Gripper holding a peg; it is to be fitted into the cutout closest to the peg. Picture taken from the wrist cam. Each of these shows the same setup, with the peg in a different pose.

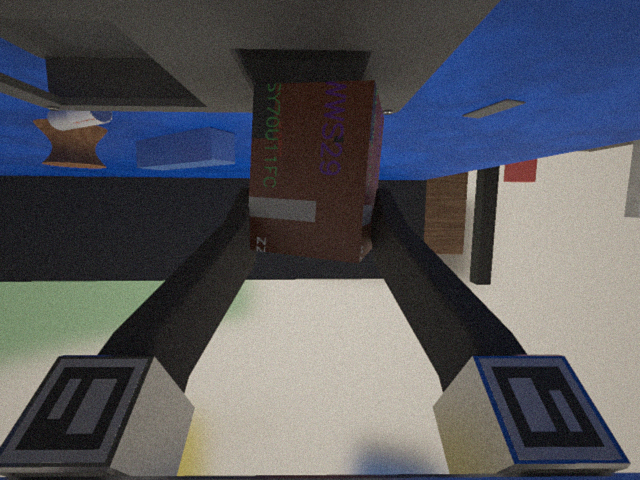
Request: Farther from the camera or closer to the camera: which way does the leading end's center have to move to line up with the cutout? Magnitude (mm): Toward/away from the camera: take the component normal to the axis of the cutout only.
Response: 0 mm

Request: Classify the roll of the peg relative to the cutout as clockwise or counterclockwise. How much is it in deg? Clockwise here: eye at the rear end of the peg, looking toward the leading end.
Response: Counterclockwise, 16.8°

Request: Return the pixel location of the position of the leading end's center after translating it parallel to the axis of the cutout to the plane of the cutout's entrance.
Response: (327, 79)

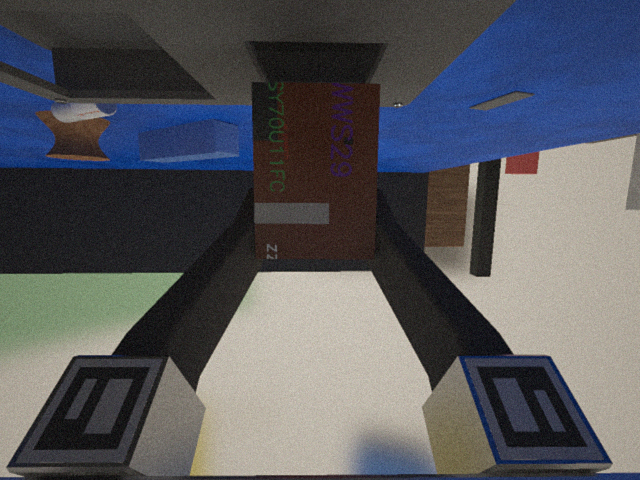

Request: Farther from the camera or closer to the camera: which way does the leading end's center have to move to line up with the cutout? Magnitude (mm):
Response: 0 mm

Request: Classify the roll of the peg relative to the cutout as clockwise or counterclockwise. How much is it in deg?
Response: 0.0°

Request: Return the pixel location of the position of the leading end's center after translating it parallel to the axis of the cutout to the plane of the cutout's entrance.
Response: (316, 71)

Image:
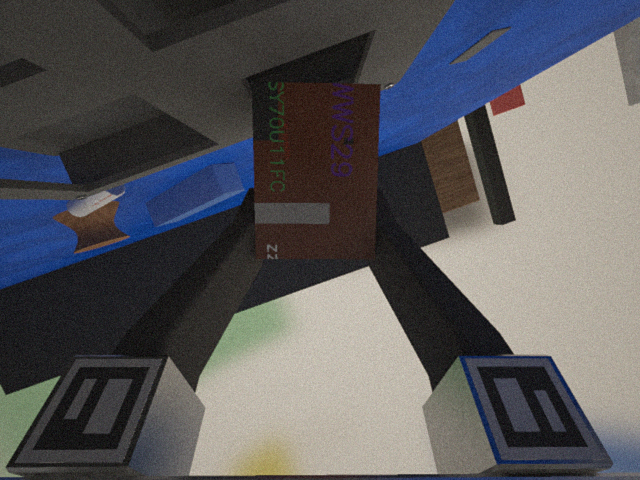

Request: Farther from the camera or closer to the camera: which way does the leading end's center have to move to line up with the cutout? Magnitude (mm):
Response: 0 mm

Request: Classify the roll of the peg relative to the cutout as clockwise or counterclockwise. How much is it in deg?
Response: Clockwise, 0.6°

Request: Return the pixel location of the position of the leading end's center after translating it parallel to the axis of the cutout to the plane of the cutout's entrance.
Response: (309, 82)

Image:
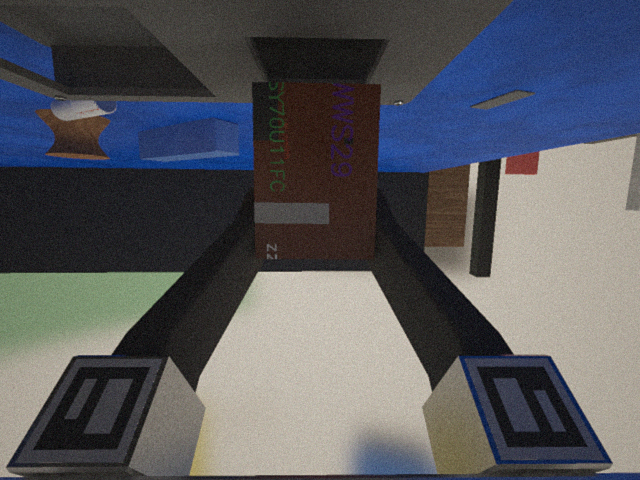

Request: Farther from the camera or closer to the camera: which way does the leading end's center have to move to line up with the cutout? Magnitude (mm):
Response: 0 mm

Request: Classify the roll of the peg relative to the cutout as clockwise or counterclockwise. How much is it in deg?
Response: 0.0°

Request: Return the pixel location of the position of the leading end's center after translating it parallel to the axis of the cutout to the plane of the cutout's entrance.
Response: (316, 68)

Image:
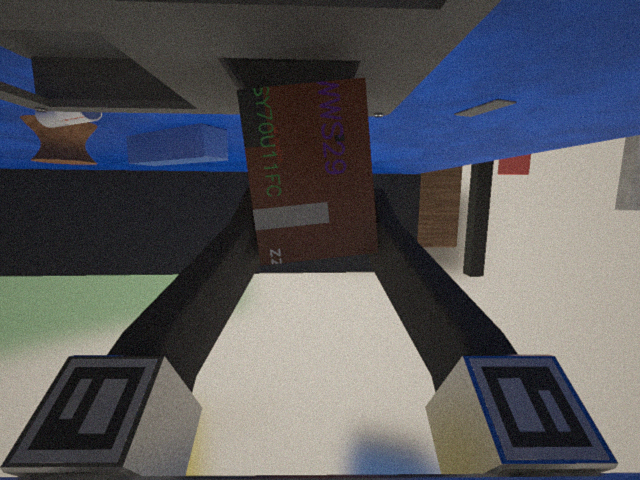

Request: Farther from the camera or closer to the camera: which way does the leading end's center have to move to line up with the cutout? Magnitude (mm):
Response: Farther, 1 mm

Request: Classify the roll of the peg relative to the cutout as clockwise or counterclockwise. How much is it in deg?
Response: Clockwise, 0.3°

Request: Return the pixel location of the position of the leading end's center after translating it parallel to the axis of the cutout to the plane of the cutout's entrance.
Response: (302, 84)

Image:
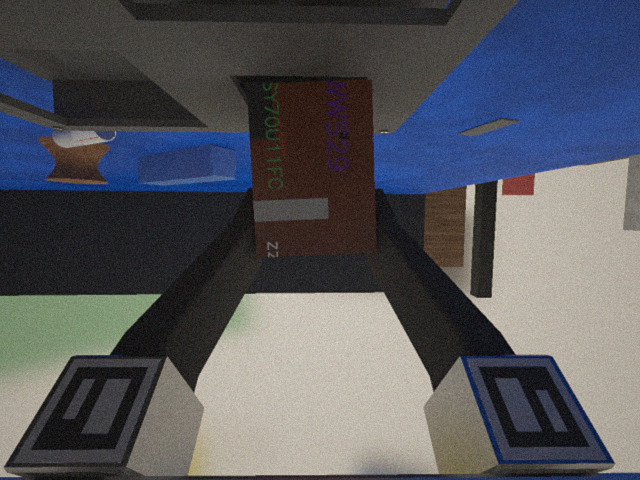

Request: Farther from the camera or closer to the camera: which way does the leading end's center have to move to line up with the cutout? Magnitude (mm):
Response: Farther, 1 mm

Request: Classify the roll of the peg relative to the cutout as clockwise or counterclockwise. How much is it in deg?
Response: 0.0°

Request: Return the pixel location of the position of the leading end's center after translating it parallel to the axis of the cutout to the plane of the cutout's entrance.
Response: (310, 101)

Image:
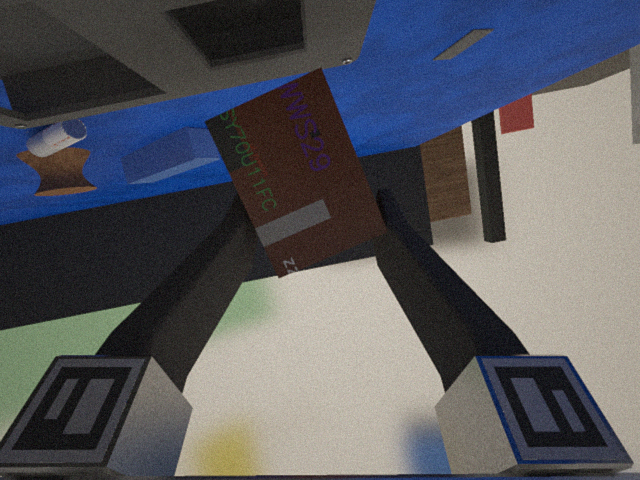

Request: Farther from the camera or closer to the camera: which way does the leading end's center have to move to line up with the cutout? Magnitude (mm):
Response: Farther, 1 mm

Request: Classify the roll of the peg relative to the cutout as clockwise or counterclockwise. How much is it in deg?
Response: Clockwise, 0.3°

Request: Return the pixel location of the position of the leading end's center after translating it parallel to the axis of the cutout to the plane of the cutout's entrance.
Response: (255, 32)

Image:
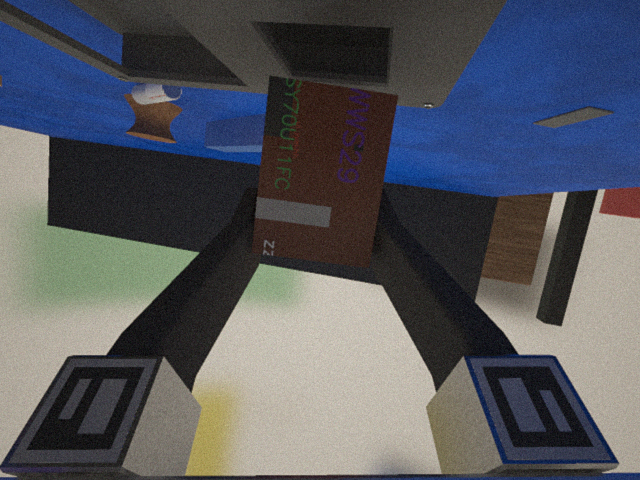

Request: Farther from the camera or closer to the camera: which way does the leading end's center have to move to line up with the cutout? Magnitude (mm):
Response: 0 mm

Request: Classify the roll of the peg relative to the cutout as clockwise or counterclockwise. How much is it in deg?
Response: Clockwise, 12.0°

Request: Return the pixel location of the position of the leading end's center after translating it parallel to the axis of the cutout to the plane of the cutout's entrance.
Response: (337, 60)
